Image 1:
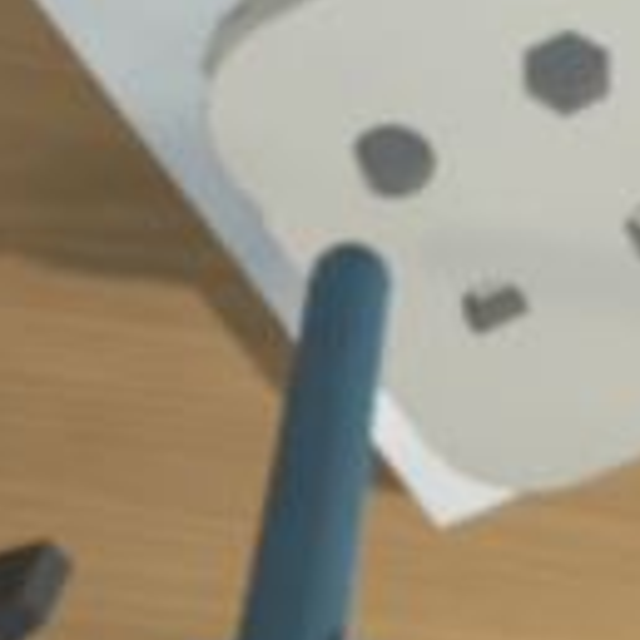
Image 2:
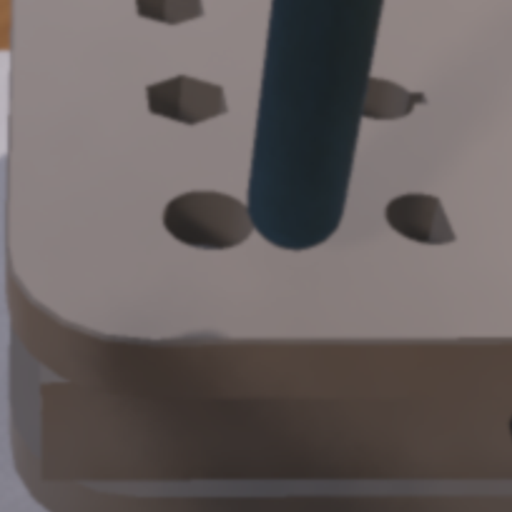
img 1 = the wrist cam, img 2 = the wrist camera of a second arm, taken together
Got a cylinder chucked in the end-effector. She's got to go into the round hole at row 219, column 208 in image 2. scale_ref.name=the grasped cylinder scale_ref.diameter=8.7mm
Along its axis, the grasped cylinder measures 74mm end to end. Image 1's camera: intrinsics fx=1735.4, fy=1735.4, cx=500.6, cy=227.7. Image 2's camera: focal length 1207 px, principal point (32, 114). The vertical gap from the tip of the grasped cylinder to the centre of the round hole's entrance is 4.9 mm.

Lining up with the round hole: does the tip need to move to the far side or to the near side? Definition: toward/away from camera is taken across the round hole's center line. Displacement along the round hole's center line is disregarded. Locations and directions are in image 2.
Far side
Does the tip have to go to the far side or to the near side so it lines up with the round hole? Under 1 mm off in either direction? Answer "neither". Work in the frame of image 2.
Far side
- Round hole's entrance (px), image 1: (392, 161)
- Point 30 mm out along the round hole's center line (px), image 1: (370, 319)
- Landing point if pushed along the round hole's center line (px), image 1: (357, 237)
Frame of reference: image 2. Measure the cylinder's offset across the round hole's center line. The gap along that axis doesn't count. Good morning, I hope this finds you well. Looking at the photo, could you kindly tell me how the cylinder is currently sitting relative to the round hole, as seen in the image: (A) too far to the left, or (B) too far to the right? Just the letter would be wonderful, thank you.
B
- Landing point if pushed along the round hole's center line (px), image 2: (283, 276)
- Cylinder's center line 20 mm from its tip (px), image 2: (318, 56)
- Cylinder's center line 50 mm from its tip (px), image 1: (300, 583)
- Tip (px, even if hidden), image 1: (353, 261)
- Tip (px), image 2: (289, 237)
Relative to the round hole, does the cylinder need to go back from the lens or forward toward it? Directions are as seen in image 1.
Forward toward the lens, 10.1 mm.
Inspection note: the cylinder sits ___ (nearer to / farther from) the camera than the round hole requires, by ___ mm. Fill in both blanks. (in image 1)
Farther from, 10.1 mm
